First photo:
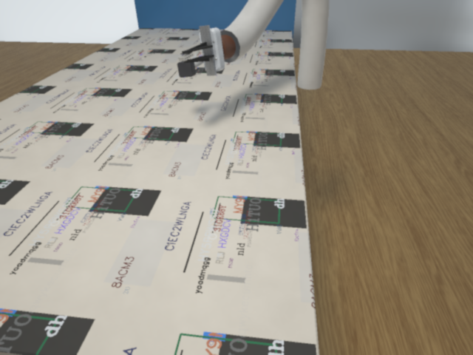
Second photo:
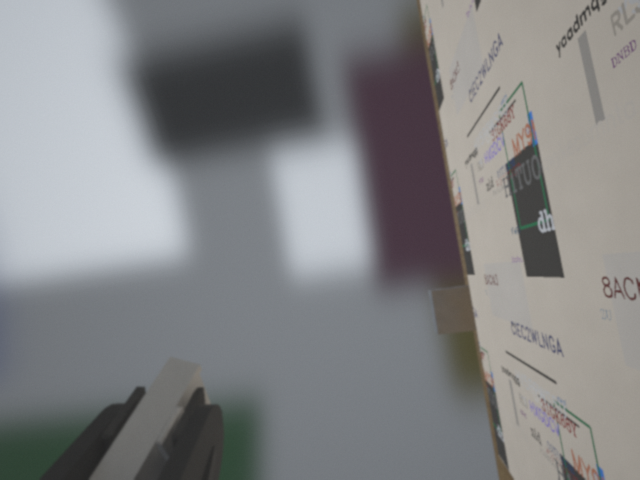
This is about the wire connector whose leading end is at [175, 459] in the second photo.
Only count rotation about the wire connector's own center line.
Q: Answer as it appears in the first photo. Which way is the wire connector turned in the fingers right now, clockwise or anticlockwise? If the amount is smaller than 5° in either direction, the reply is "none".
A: Anticlockwise
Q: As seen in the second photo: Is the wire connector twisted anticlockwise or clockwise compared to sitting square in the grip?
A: Clockwise
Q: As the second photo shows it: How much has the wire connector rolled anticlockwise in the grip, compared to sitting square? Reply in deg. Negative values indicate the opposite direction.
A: -15
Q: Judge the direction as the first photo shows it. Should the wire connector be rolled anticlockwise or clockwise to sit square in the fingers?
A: Clockwise
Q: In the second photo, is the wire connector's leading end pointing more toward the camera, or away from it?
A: Away
